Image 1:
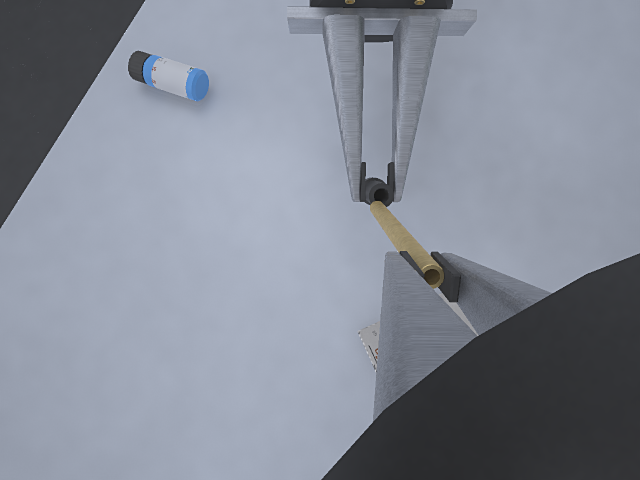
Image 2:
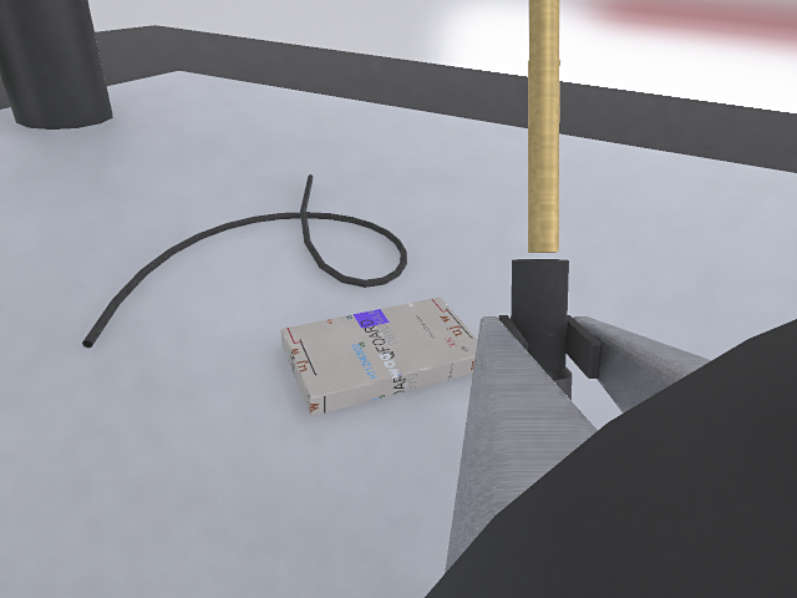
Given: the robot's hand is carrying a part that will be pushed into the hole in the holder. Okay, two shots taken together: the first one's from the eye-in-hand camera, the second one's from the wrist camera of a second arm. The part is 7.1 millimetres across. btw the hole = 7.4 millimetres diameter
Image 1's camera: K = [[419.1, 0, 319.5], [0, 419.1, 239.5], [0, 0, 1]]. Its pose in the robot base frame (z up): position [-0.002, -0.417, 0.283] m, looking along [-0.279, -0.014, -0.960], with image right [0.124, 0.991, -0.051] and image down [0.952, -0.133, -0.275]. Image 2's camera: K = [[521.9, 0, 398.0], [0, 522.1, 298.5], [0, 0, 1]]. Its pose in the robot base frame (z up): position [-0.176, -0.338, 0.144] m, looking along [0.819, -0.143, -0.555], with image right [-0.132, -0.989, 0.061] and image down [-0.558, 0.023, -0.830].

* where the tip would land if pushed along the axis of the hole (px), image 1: (376, 207)
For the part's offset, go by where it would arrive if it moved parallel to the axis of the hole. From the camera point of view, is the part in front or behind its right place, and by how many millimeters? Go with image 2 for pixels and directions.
Behind, 6.2 mm
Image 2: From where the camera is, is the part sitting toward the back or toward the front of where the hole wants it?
back
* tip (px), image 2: (543, 252)
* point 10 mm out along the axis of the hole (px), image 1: (384, 197)
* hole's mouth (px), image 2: (540, 260)
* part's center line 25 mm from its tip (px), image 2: (543, 146)
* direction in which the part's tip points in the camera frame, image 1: [-0.02, -0.26, 0.97]
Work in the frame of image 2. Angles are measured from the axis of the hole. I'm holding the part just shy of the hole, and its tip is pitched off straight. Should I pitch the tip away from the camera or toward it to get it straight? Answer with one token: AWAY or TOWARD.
AWAY
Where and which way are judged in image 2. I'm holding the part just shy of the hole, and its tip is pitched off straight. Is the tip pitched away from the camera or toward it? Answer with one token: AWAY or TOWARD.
TOWARD
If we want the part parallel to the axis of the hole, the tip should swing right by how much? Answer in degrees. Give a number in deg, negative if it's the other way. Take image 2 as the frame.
-1.3
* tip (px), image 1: (376, 207)
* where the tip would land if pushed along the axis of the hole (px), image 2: (543, 259)
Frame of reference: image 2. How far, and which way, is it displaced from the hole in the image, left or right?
0.6 mm right
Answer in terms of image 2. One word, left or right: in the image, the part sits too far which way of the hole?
right
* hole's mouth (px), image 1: (381, 195)
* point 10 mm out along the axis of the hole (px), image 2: (541, 215)
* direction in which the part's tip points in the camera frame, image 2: [0.01, 1.00, 0.05]
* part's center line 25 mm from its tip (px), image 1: (385, 218)
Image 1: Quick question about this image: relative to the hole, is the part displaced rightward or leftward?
It's displaced leftward.
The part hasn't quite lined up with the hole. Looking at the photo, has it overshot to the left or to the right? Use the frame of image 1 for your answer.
It has overshot to the left.
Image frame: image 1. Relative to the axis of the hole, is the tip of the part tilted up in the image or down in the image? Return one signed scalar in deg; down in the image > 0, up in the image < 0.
-4.1
